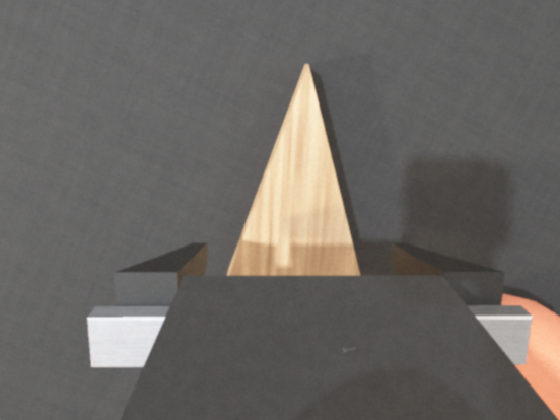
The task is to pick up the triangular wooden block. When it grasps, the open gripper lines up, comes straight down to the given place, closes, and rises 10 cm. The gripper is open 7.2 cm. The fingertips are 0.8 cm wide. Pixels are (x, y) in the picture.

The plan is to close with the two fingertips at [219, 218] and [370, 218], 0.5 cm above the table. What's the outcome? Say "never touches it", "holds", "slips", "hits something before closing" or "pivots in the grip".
holds
